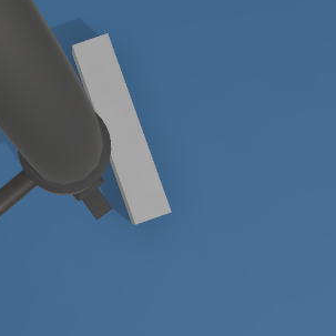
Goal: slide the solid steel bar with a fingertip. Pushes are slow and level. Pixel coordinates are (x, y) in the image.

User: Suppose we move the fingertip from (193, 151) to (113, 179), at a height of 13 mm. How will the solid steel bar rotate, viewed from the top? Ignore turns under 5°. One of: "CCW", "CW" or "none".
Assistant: CW
